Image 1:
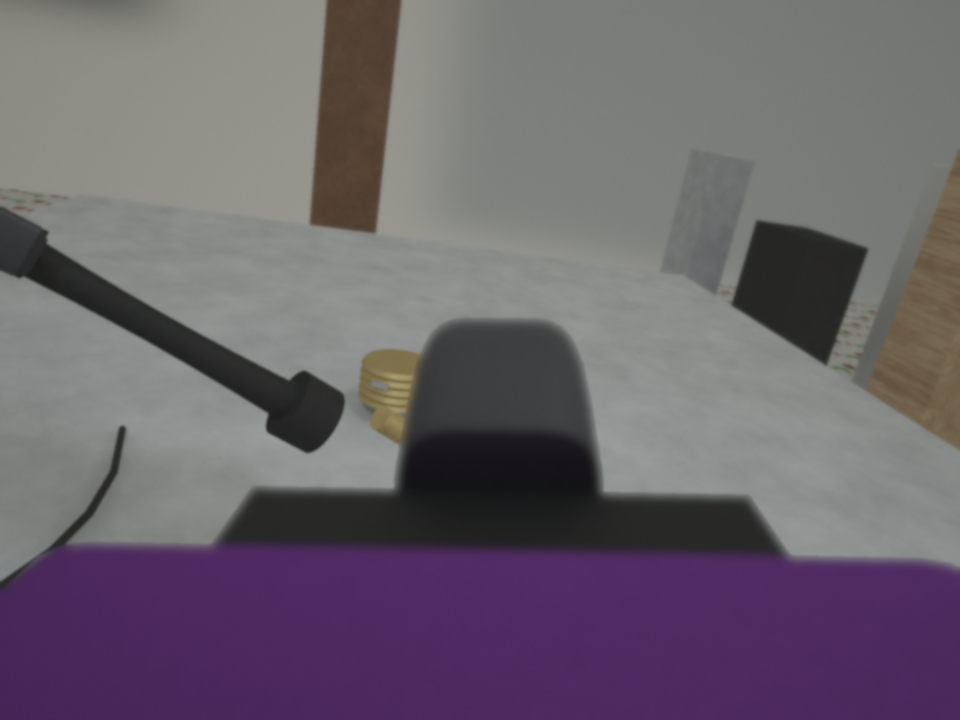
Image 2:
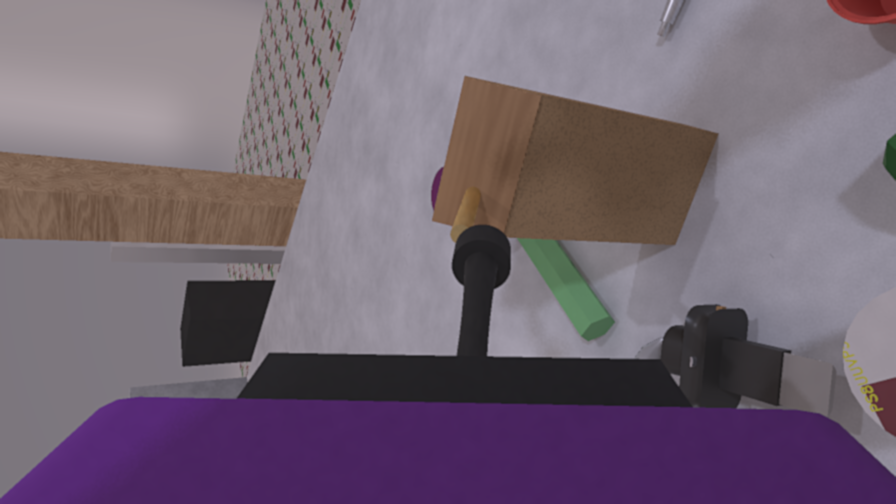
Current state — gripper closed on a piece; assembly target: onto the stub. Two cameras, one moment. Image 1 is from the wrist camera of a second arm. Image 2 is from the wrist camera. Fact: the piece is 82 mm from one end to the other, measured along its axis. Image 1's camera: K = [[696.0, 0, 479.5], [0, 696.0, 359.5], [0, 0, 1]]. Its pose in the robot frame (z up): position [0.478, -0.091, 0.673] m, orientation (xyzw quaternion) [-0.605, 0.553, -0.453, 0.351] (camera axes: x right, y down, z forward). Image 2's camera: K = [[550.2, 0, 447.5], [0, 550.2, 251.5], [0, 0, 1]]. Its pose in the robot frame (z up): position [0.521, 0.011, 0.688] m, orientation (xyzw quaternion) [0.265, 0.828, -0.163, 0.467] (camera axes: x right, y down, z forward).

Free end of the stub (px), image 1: (379, 417)
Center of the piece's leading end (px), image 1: (323, 422)
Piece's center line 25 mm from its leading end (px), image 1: (229, 369)
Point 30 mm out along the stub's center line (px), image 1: (285, 359)
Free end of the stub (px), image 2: (460, 234)
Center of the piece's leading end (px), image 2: (482, 249)
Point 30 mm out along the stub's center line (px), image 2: (450, 267)
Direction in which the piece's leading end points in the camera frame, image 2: [0.10, -0.46, 0.88]
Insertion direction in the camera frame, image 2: [0.11, -0.31, 0.94]
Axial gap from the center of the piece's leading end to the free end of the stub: 13.0 mm
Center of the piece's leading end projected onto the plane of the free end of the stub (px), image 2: (484, 236)
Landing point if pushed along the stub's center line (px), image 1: (362, 444)
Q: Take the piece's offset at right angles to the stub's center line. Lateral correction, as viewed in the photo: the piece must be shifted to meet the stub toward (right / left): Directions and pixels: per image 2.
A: Left
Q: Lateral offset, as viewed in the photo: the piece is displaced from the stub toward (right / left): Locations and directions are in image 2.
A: Right
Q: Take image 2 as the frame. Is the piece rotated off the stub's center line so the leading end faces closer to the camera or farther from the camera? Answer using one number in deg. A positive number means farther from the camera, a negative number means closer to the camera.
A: -9
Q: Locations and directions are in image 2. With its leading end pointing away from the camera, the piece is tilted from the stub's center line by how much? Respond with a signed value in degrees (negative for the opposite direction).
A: -9
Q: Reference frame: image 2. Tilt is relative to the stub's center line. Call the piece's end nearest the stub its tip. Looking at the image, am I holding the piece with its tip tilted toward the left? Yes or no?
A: Yes
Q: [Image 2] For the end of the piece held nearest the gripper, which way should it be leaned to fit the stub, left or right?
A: left
